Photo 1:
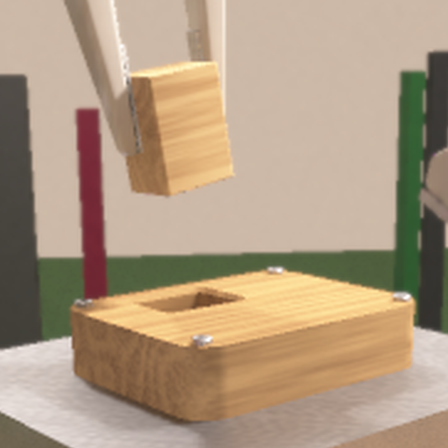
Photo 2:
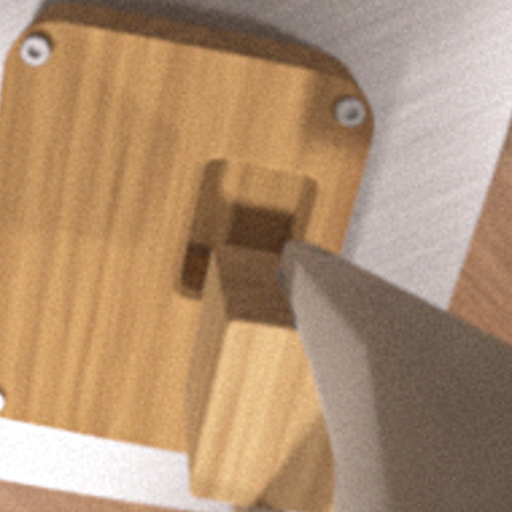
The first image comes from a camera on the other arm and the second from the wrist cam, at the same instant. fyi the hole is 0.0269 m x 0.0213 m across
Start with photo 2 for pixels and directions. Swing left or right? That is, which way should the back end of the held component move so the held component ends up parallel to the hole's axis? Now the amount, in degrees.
4° left
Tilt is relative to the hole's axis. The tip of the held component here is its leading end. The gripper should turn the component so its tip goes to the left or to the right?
So the tip goes to the right.
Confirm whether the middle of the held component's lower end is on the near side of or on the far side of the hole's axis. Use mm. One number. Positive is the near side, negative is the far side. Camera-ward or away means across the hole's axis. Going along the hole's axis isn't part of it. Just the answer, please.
+0.3
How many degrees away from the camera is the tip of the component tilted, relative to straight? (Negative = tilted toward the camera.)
9°
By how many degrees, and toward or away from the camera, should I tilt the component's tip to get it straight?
9 degrees, toward the camera.
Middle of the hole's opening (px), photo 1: [186, 299]
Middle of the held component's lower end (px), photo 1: [182, 183]
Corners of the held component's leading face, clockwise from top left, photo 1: [130, 191], [195, 172], [235, 175], [168, 197]
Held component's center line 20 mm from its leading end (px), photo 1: [171, 113]
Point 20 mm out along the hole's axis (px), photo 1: [184, 231]
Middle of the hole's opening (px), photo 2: [248, 237]
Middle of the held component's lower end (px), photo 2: [257, 328]
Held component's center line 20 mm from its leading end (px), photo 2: [272, 382]
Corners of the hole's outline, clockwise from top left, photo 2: [206, 158], [322, 181], [286, 310], [177, 290]
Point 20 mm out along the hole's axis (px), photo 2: [253, 288]
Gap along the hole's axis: 33.7 mm
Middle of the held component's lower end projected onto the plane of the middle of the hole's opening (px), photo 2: [248, 236]
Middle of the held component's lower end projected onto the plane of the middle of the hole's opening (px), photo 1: [185, 299]
